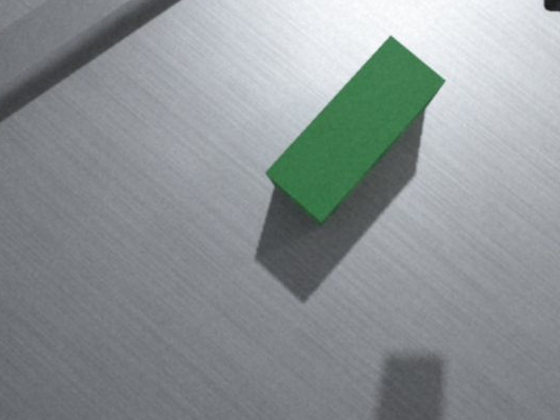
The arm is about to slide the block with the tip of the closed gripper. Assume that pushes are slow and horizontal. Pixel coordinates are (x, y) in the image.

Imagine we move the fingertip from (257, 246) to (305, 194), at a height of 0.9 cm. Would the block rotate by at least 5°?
No
